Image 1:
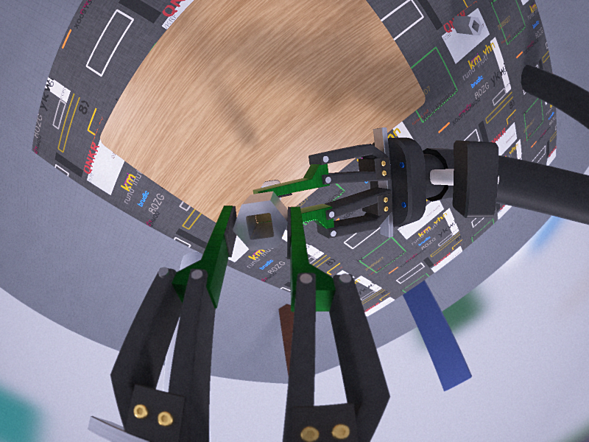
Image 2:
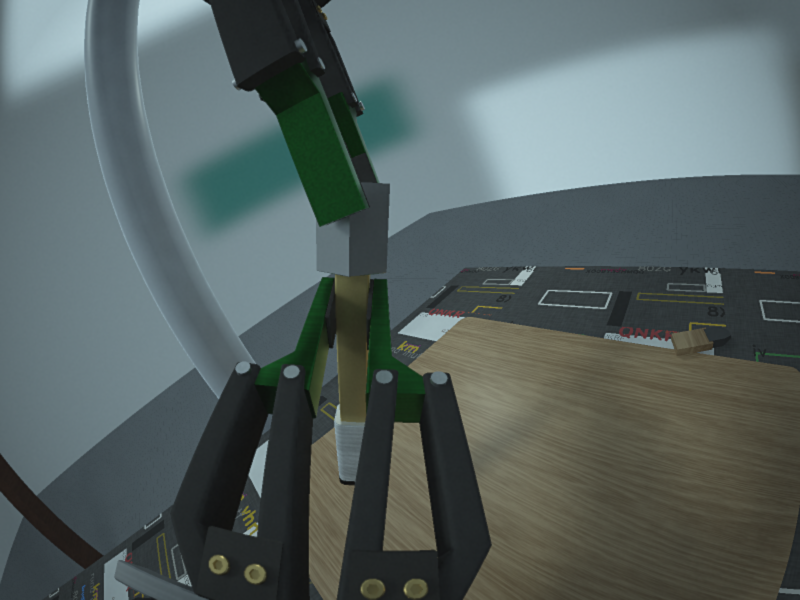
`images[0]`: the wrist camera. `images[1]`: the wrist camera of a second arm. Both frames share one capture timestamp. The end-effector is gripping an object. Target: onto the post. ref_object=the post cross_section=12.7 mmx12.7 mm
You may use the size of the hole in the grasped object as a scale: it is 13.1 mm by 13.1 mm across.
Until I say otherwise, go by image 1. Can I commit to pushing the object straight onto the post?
Yes. It's lined up and straight, so push it straight on.
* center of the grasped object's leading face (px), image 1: [265, 212]
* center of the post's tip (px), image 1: [264, 212]
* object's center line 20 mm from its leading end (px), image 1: [262, 220]
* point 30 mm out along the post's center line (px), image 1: [260, 225]
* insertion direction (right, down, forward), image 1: [-0.03, -0.25, 0.97]
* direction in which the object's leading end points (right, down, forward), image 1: [-0.02, -0.26, 0.97]
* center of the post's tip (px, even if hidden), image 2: [353, 268]
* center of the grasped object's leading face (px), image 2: [353, 267]
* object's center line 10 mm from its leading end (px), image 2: [353, 241]
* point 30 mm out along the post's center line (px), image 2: [355, 189]
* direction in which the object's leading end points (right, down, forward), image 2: [-0.04, 0.95, 0.31]
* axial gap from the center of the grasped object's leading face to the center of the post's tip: 0.3 mm
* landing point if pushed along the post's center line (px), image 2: [353, 268]
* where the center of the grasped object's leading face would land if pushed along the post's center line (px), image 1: [265, 212]

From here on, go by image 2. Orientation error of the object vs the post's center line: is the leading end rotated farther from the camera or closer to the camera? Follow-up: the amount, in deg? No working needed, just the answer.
1 degree closer
